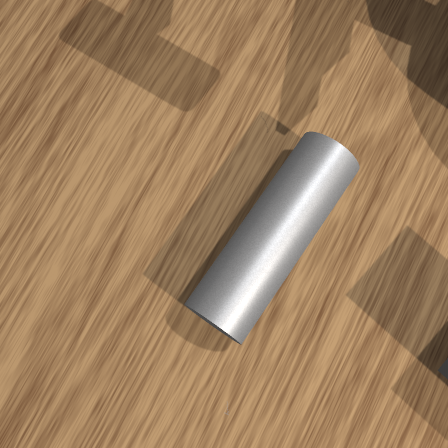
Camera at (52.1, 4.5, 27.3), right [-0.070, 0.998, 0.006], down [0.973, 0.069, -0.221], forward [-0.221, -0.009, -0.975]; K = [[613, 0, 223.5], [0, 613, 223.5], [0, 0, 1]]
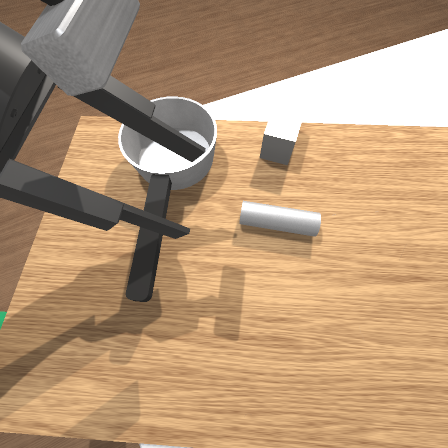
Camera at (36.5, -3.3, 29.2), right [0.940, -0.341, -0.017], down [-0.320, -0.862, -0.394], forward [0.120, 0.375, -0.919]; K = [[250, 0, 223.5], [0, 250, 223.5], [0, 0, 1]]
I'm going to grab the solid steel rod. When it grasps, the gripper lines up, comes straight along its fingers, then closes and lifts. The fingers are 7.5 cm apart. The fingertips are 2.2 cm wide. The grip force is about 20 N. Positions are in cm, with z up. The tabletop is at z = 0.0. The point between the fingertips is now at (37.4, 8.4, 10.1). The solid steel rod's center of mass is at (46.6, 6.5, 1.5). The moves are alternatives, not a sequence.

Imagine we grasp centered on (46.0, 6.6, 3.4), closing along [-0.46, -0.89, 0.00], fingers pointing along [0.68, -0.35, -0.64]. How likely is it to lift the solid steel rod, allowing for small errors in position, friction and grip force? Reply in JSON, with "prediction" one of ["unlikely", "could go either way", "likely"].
{"prediction": "unlikely"}

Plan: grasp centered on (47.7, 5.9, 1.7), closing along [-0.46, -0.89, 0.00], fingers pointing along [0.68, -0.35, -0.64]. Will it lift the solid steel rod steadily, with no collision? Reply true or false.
true

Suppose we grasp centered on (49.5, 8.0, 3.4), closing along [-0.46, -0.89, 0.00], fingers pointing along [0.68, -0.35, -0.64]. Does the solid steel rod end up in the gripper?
No.
